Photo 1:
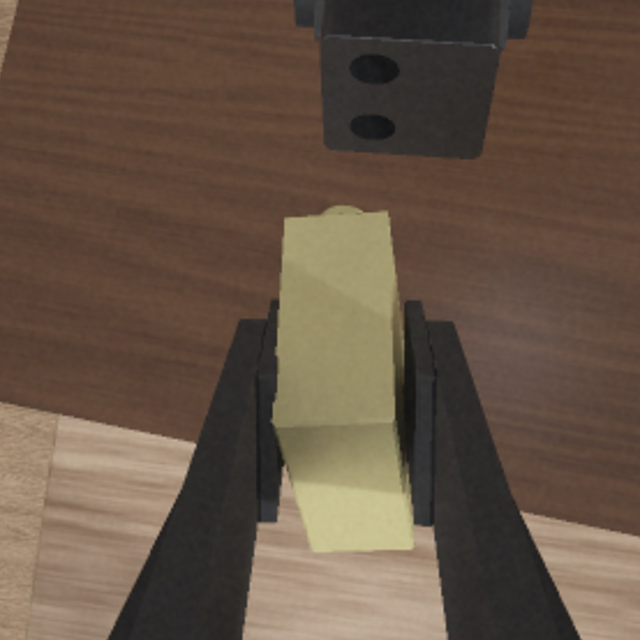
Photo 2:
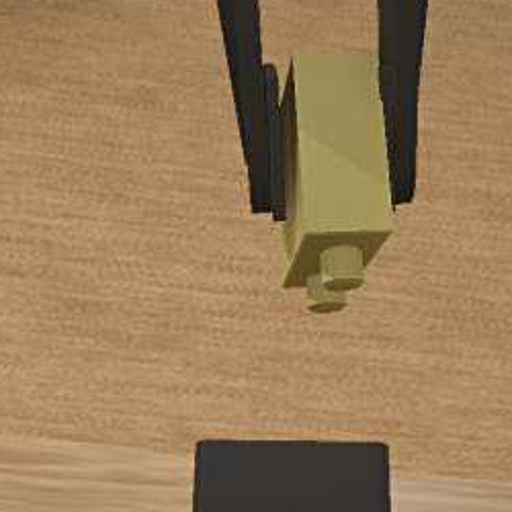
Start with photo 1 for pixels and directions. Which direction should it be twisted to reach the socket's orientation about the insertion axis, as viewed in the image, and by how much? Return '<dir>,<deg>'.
clockwise,6
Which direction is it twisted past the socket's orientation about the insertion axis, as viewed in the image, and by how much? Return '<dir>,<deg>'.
counterclockwise,6
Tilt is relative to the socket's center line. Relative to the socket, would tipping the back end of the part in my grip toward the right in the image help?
No
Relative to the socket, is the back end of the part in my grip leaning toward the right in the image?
Yes
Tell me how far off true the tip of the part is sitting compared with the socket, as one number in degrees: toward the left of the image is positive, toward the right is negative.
4°
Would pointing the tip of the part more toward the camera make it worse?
No
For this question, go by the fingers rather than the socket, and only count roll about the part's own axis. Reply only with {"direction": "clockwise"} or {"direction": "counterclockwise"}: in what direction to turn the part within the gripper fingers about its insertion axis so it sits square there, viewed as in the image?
{"direction": "clockwise"}
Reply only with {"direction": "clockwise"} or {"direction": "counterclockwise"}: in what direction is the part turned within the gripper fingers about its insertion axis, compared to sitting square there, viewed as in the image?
{"direction": "counterclockwise"}
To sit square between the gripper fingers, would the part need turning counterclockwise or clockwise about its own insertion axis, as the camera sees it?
Clockwise
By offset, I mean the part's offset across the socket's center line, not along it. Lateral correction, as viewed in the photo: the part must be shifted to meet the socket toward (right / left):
Right
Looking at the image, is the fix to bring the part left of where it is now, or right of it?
The fix is to bring it right.
